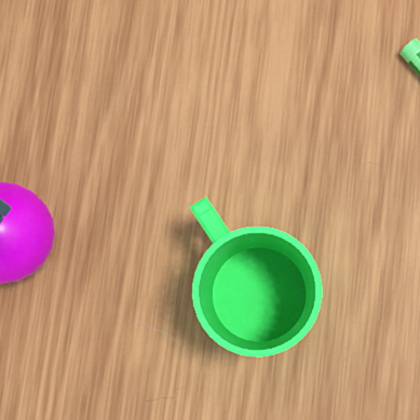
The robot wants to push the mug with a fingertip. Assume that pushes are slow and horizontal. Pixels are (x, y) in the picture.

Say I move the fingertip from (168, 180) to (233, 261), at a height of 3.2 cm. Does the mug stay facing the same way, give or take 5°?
Yes.
